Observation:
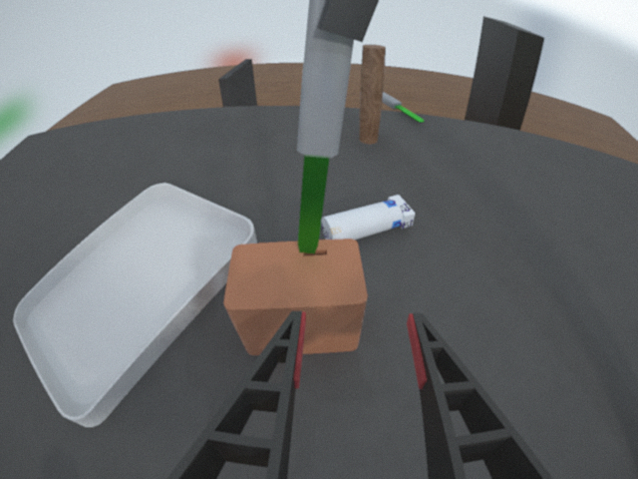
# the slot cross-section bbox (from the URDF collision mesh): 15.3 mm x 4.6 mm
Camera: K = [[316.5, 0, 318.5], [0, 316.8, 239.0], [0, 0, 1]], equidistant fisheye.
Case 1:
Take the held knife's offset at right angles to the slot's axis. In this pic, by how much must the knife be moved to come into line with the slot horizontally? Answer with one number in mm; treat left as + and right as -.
-5.3 mm
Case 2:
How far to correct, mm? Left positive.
-5.3 mm
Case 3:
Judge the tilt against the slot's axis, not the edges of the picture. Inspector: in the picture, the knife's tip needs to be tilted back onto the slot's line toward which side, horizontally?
Right
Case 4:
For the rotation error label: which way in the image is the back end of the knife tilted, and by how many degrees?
Right, 7°
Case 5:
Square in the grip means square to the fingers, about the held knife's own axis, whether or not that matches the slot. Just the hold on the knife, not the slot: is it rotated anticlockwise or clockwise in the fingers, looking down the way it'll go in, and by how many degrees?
Clockwise, 10°
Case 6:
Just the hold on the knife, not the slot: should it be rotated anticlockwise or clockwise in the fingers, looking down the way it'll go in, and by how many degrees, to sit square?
Anticlockwise, 10°
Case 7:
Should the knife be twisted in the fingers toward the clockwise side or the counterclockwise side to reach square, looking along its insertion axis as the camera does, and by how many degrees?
the counterclockwise side, 10 degrees
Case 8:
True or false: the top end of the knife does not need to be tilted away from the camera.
True
